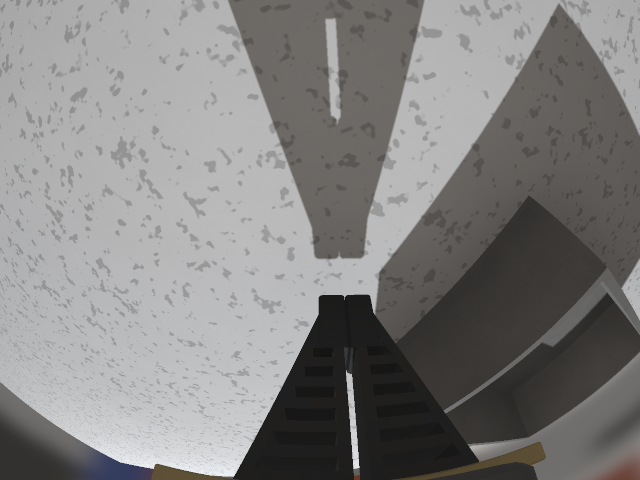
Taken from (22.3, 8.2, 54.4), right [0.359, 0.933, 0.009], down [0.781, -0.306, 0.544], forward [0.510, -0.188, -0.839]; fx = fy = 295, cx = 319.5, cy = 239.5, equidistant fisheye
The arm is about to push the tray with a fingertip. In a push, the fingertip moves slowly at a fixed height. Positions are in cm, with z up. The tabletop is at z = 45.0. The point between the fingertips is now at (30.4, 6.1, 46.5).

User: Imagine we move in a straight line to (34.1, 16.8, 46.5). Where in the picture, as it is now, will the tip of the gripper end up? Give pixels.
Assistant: (565, 286)

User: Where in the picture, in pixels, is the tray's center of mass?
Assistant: (532, 353)

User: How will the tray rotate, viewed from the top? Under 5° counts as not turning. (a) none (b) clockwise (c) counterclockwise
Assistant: b

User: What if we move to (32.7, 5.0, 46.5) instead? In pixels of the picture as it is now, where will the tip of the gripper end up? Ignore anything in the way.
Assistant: (336, 347)

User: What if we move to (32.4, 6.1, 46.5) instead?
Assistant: (357, 339)

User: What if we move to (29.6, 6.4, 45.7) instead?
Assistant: (342, 279)
